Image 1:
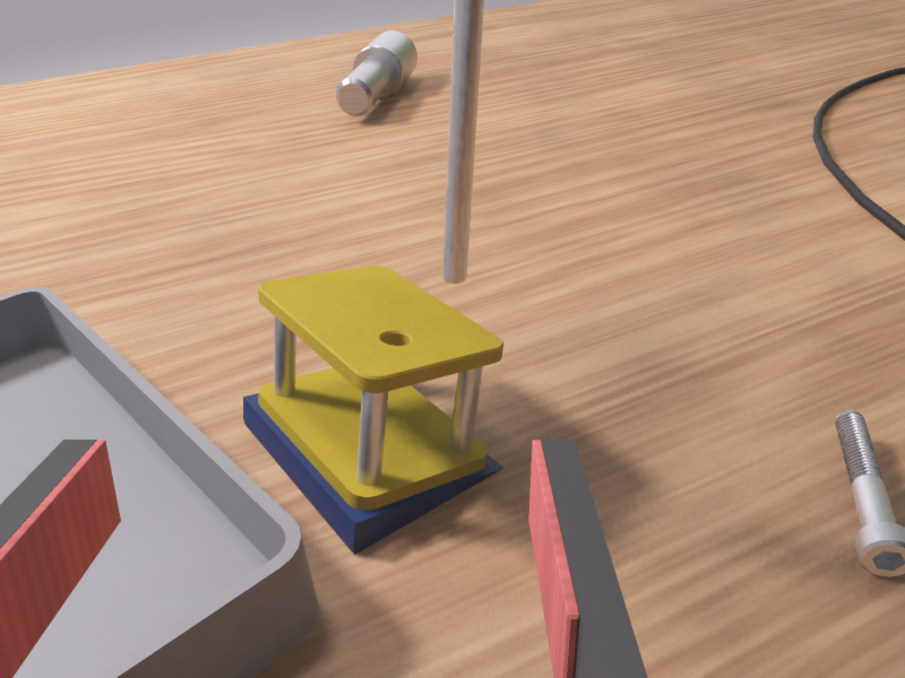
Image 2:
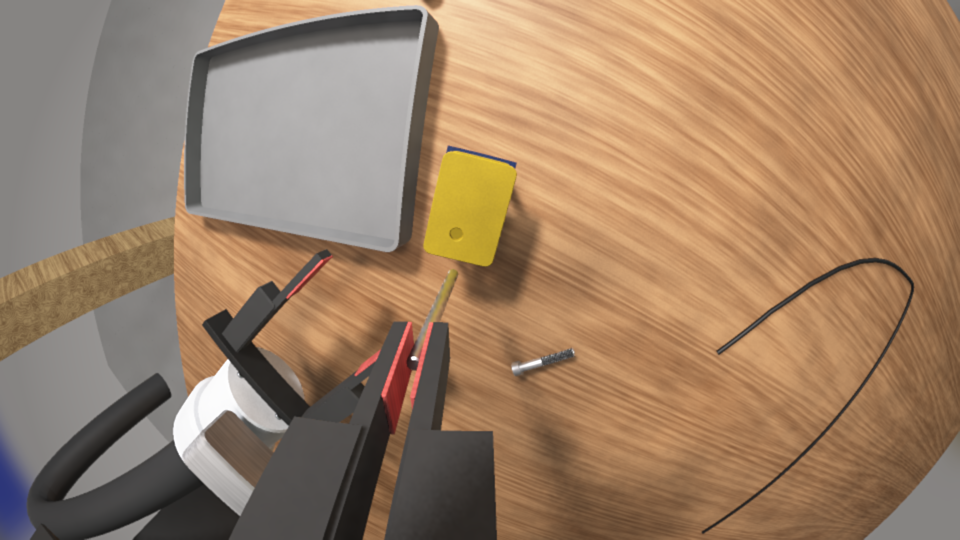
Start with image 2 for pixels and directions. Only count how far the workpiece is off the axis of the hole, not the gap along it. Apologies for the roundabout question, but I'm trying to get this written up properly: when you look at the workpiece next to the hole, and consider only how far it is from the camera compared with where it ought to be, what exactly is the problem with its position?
It's too far from the camera

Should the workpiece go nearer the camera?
Yes

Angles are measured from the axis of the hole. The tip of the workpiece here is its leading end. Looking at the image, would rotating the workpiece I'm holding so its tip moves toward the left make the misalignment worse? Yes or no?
No

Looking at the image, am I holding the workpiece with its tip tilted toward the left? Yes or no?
No

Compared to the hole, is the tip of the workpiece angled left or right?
Right.
